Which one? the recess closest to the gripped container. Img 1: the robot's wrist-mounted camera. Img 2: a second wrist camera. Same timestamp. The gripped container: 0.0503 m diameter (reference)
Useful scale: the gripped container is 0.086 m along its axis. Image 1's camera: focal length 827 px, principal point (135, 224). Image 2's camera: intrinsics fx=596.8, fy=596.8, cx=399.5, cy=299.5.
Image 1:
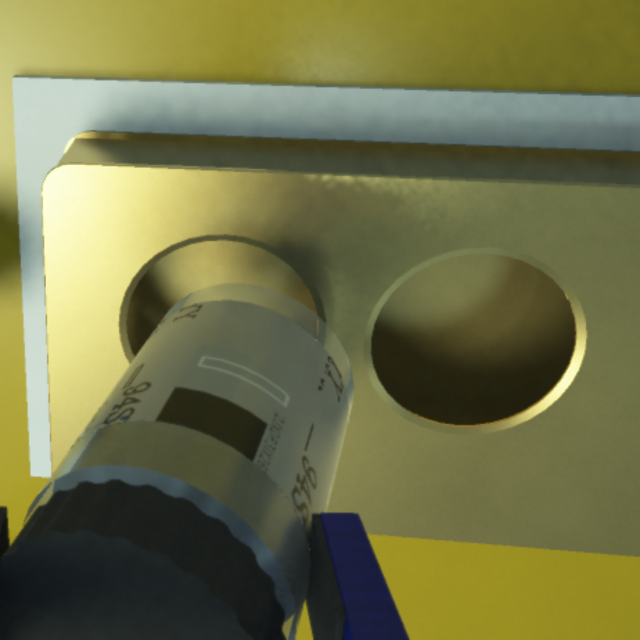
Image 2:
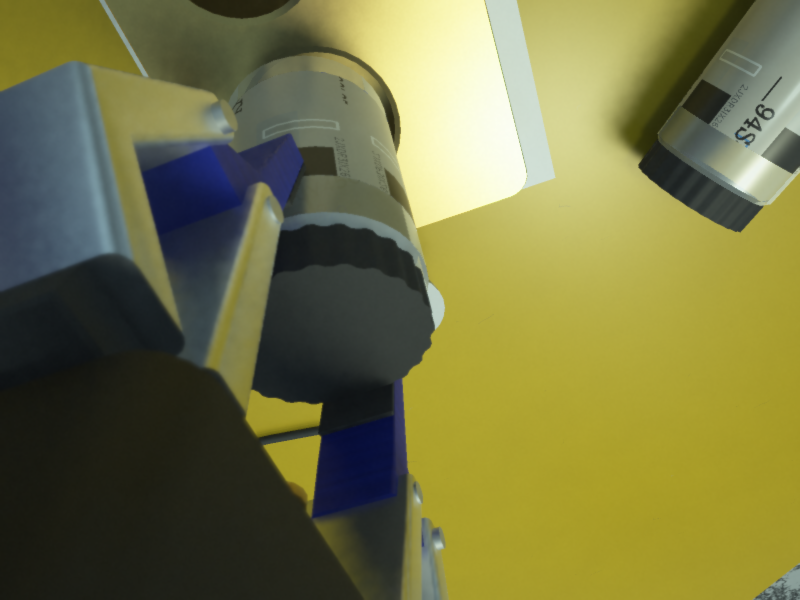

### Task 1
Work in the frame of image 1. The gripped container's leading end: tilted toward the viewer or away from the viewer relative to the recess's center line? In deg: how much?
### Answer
toward, 1 degree

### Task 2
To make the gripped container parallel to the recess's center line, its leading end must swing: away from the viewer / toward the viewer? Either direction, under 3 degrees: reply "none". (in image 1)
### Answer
none

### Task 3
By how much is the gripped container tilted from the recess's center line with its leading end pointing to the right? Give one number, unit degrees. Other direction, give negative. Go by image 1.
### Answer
+15

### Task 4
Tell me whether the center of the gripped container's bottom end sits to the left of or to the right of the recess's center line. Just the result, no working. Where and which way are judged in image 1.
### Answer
right
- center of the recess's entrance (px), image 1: (221, 330)
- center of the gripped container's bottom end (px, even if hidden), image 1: (250, 372)
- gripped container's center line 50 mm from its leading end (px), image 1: (189, 504)
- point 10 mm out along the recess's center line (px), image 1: (220, 348)
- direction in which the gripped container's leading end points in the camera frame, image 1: [0.36, -0.36, 0.86]
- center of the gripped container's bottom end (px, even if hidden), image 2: (307, 130)
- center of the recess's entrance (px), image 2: (321, 131)
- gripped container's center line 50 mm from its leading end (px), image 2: (317, 235)
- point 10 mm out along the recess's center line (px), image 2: (319, 141)
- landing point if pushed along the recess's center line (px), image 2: (311, 111)
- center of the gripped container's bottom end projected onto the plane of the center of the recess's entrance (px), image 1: (249, 331)

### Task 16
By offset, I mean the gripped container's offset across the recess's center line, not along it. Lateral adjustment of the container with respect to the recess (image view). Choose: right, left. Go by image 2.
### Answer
Right

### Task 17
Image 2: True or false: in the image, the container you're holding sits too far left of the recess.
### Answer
True
